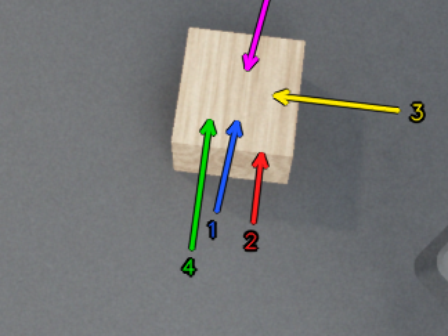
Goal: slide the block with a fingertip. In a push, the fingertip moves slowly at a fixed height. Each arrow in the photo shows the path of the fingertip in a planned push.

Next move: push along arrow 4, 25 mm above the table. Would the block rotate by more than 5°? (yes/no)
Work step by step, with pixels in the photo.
The push goes from (191, 248) to (209, 121).
In the photo, it goes mostly up.
The center of mass is at (238, 106). Projected to the push's height, it's at (239, 101).
The push's line passes left of the center of mass.
Pushing up, left of the center of mass, turns it clockwise.
Answer: yes
